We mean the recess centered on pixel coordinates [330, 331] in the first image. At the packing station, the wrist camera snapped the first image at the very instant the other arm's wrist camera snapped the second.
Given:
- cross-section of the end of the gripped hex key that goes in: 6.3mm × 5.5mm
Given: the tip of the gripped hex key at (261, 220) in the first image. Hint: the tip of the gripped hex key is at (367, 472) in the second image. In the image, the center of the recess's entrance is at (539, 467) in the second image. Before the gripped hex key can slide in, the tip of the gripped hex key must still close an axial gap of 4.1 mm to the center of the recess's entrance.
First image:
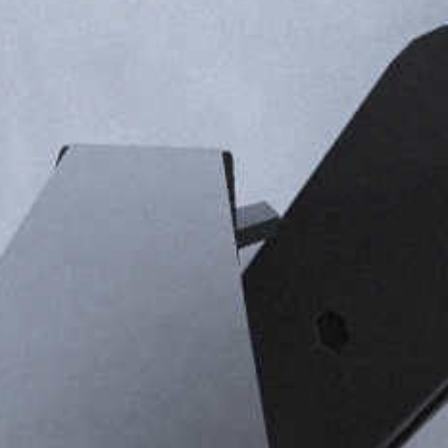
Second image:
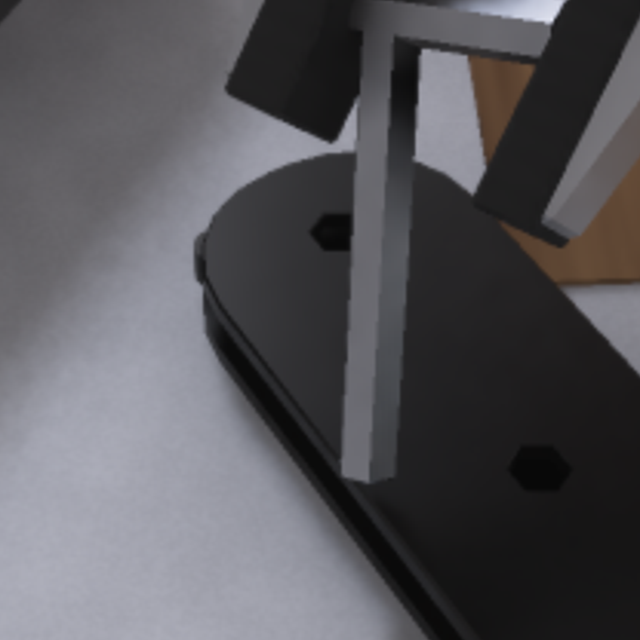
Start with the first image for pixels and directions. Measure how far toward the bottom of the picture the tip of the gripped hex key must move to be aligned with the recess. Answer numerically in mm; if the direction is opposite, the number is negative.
18.7

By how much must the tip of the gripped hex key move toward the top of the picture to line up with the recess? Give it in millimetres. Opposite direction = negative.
-18.7

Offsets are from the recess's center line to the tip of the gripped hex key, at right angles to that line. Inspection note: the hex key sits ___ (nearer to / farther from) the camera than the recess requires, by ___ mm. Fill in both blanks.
Farther from, 2.7 mm

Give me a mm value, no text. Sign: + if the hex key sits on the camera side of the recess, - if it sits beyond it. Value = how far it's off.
-2.7

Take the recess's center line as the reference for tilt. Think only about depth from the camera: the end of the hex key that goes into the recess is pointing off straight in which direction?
Away from the camera

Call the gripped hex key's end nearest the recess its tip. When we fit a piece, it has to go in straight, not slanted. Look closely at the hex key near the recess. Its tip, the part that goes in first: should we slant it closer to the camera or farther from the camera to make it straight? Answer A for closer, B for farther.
A
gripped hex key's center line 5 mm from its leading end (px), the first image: (250, 224)
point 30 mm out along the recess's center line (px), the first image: (178, 385)
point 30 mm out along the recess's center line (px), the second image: (574, 273)
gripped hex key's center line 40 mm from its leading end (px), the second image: (388, 95)
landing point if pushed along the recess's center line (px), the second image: (365, 496)
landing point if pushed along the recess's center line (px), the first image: (280, 215)
